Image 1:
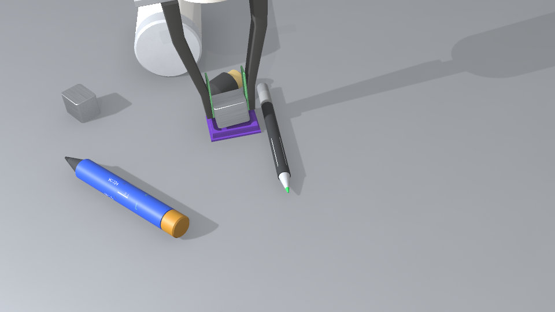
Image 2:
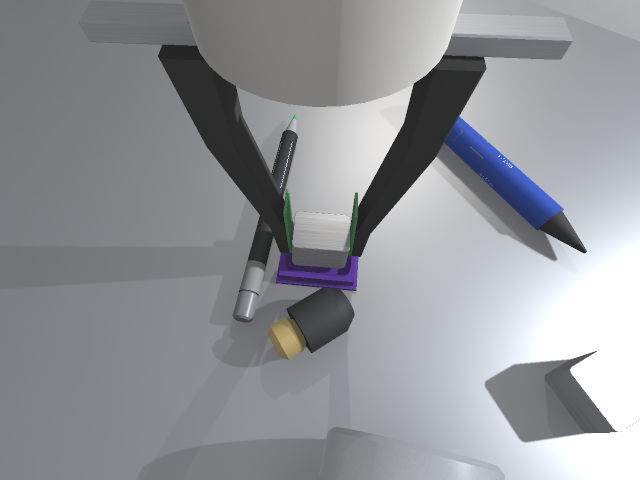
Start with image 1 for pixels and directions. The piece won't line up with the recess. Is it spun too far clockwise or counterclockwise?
It's spun 3° too far counterclockwise.
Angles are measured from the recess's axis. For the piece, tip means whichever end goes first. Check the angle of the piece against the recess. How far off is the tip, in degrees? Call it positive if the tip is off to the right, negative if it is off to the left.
+3°
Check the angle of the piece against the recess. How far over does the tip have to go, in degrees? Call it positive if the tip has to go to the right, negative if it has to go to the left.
-3°
